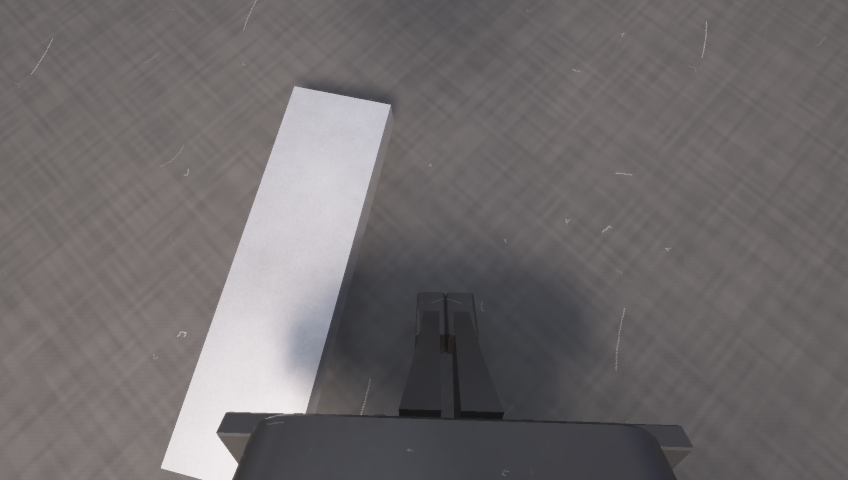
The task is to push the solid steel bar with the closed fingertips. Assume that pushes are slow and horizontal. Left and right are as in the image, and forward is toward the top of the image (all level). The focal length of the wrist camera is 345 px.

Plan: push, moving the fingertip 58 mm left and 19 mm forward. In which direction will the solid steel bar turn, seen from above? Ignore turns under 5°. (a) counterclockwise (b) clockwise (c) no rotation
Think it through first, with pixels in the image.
The push goes from (445, 302) to (300, 254).
In the image, it goes mostly left.
The center of mass is at (295, 268).
The push's line passes above the center of mass.
Pushing left, above the center of mass, turns it counterclockwise.
Answer: a
